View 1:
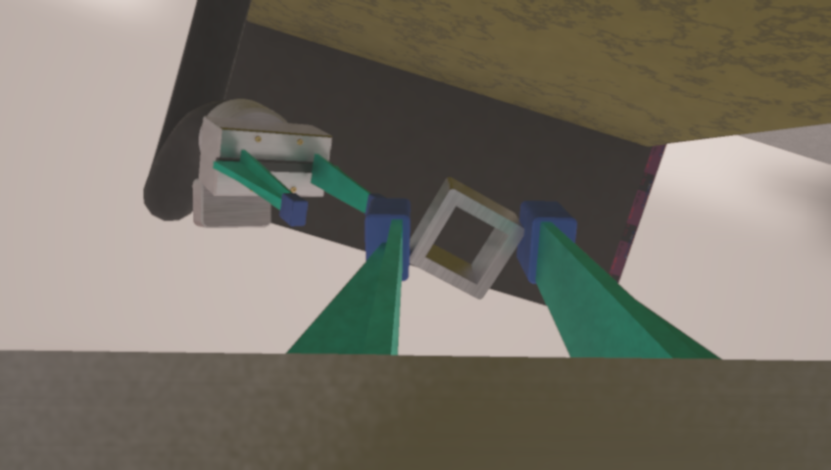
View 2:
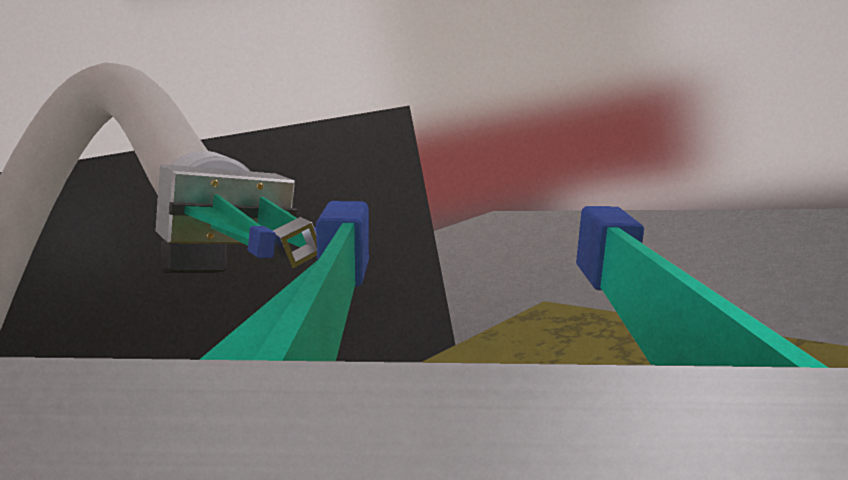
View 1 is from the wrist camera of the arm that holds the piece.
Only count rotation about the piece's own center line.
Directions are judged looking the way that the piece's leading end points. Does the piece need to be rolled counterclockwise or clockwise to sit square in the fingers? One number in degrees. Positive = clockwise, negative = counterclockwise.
-28.4
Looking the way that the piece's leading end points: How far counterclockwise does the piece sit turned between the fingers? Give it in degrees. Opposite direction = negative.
-28.4
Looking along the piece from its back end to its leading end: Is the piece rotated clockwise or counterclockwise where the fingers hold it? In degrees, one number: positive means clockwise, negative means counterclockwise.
28.4
